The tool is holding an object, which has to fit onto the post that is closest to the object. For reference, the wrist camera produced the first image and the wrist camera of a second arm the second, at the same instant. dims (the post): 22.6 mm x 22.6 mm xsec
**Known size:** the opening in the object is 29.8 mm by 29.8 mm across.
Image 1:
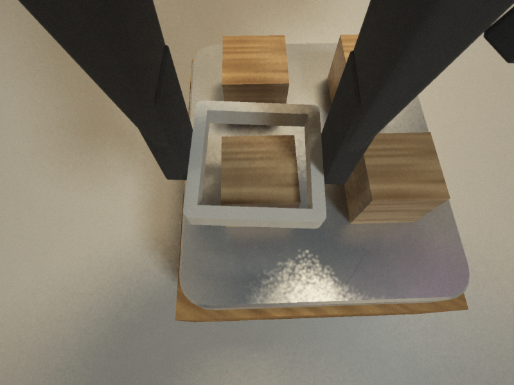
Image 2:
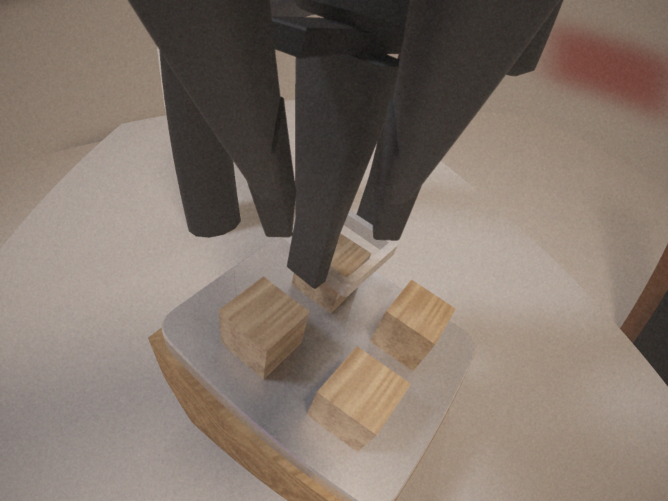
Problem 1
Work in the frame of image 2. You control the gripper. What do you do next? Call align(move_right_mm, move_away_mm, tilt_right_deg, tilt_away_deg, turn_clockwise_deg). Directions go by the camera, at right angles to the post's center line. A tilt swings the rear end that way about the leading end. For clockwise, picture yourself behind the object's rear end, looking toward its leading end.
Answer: align(-0.4, -1.0, 1, 1, -3)
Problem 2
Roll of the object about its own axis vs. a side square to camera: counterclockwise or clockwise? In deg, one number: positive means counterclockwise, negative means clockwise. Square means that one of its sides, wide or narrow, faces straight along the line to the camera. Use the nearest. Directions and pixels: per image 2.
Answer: -28
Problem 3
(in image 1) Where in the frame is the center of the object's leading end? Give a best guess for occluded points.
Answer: [255, 167]
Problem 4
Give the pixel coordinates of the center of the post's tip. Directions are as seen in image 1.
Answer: [259, 167]
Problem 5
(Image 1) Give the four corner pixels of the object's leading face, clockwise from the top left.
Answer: [199, 113], [315, 118], [321, 229], [186, 224]
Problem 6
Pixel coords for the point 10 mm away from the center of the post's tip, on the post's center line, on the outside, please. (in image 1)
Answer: [260, 150]
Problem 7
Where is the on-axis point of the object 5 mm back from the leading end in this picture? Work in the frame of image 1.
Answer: [256, 158]
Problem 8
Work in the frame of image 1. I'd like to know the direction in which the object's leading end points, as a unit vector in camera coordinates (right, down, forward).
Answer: [-0.03, 0.39, 0.92]
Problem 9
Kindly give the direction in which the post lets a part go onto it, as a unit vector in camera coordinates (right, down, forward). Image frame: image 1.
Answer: [-0.02, 0.40, 0.92]
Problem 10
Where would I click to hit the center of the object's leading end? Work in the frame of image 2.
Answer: [337, 249]
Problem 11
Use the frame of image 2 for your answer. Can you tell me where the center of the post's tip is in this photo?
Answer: [335, 251]
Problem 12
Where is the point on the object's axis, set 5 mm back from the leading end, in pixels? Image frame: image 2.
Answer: [339, 241]
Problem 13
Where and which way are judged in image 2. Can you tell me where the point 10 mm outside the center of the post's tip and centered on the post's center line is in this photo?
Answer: [341, 234]
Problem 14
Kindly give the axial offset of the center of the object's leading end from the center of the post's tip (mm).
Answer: 1 mm
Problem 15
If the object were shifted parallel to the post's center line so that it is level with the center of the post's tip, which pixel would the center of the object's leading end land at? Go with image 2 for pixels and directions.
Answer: [337, 250]
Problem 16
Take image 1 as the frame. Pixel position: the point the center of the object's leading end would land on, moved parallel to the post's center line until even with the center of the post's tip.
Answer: [255, 168]
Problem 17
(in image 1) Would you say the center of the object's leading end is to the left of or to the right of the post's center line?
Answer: left
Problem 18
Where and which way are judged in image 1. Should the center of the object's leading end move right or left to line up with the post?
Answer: right
